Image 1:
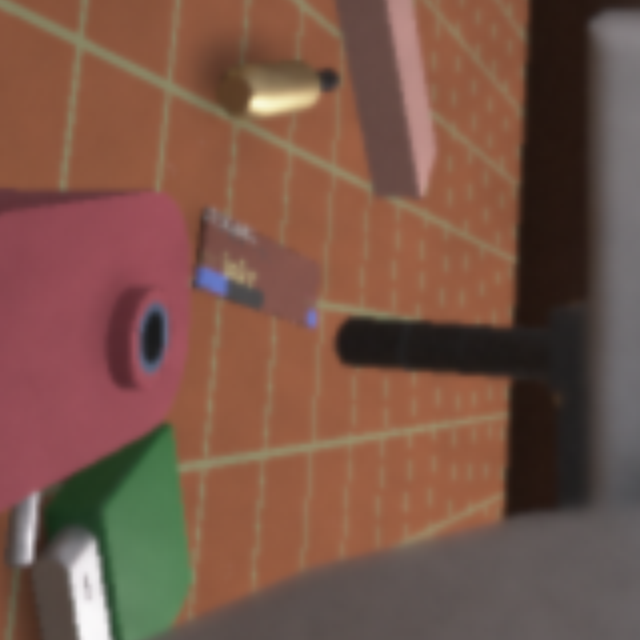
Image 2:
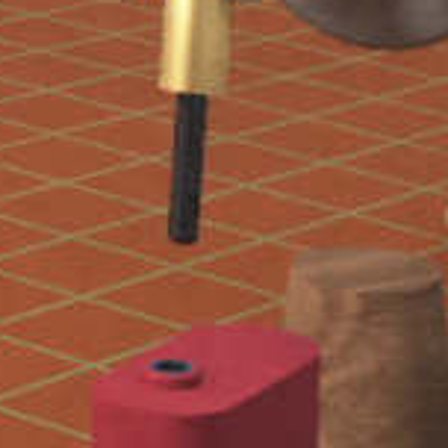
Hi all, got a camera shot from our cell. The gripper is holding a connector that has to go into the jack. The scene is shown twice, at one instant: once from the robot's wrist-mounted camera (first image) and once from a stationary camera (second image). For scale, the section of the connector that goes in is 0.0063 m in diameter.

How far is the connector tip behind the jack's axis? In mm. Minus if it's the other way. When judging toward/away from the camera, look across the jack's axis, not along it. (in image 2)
2.9
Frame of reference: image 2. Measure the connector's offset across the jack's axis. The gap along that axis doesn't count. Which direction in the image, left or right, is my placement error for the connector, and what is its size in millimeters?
Right, 2.2 mm
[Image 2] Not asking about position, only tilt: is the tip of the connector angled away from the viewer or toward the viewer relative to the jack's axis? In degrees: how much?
toward, 10°
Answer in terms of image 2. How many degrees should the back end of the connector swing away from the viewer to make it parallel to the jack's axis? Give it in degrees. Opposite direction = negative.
-10
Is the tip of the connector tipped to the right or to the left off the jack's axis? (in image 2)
left
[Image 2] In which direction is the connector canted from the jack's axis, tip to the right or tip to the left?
left
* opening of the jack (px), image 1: (153, 337)
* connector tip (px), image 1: (342, 340)
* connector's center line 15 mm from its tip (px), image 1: (454, 348)
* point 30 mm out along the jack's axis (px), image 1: (386, 340)
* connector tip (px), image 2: (182, 242)
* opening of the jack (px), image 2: (171, 366)
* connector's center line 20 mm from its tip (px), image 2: (189, 142)
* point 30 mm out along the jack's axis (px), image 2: (171, 224)
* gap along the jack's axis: 25.4 mm
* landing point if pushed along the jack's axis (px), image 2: (182, 362)
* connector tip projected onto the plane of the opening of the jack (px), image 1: (141, 338)
